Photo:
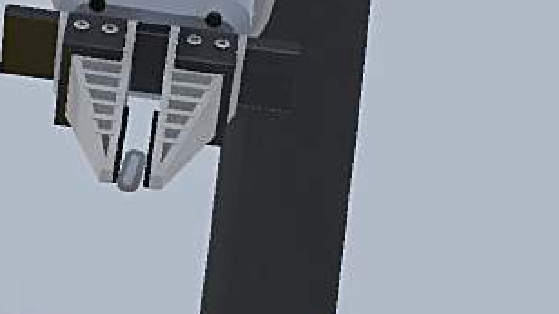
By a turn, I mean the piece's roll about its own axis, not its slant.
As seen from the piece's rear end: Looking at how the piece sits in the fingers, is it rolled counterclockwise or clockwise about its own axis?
Counterclockwise
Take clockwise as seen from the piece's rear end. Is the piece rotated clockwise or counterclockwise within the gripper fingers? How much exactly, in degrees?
Counterclockwise, 10 degrees
